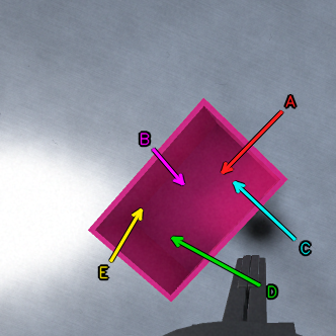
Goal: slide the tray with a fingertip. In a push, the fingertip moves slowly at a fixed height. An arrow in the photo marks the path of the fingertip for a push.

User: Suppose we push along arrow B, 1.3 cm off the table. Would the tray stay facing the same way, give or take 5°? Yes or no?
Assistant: Yes
